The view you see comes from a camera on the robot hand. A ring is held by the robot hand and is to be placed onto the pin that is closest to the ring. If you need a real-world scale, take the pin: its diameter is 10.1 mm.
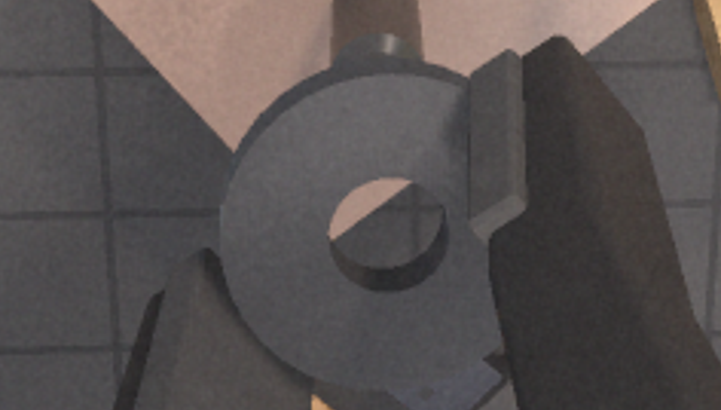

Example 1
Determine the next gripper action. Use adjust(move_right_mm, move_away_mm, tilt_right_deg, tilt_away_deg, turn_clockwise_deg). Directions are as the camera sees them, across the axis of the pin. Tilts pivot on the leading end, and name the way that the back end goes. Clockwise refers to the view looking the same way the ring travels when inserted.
adjust(-0.1, 0.0, -4, 6, 0)

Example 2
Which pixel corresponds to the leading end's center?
(384, 213)

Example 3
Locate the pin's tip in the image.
(378, 83)

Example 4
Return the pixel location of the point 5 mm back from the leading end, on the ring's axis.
(388, 233)

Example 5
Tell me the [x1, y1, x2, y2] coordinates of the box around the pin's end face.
[343, 51, 412, 114]

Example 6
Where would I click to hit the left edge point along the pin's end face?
(343, 84)

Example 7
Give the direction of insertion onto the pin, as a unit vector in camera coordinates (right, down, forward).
[-0.07, -0.35, 0.93]

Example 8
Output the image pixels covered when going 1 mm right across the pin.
9.6

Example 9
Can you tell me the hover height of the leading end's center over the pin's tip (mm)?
30 mm

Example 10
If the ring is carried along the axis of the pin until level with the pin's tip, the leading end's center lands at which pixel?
(378, 83)

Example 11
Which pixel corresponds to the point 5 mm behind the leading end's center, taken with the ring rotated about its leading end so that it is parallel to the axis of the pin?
(385, 239)

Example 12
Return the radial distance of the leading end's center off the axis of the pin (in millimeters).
0 mm
